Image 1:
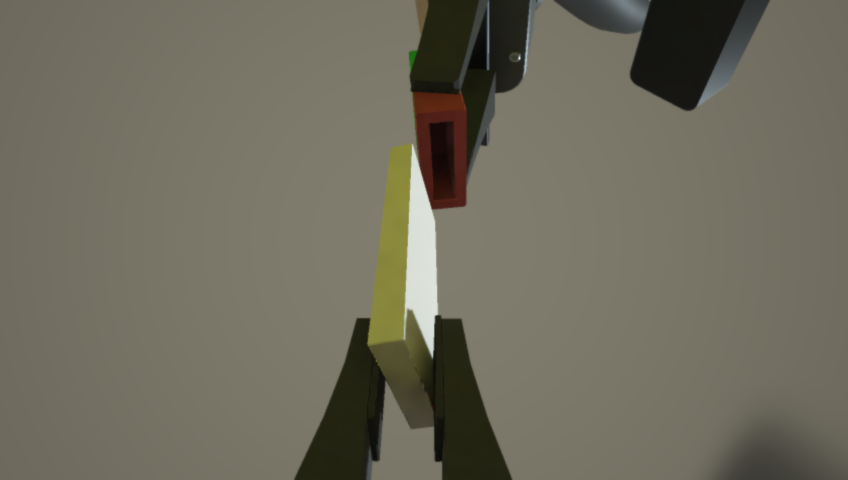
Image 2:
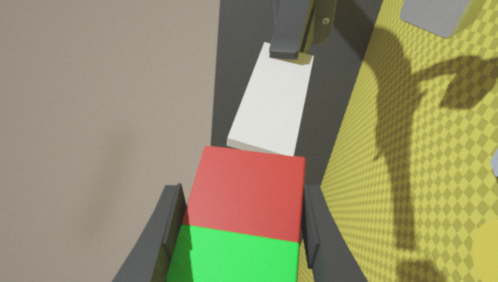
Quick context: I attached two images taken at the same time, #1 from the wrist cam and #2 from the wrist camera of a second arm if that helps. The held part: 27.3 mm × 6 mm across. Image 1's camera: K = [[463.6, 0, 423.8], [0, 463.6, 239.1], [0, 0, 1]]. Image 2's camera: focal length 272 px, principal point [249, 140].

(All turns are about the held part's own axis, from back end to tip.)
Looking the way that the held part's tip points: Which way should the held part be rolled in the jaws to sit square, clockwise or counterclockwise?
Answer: Clockwise
